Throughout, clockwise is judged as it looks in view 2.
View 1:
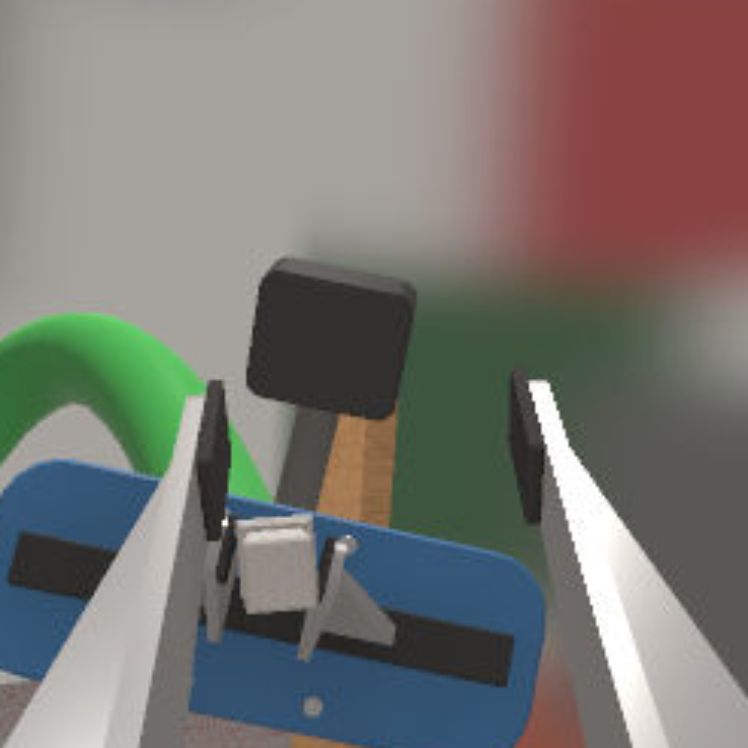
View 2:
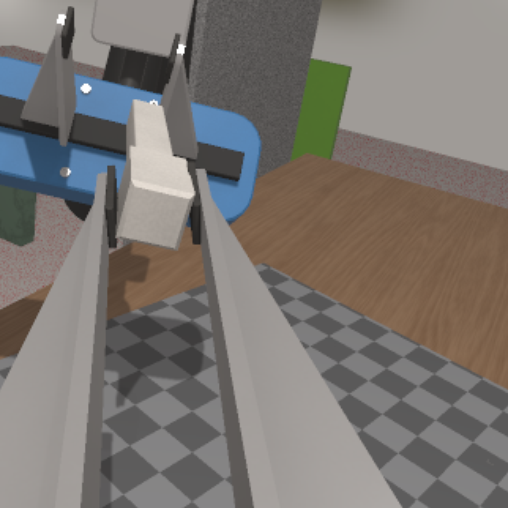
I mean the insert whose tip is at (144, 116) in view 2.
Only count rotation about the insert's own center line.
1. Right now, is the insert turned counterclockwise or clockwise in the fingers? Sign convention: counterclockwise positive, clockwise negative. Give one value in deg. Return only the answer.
-17
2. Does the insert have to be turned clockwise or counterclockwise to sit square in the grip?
counterclockwise
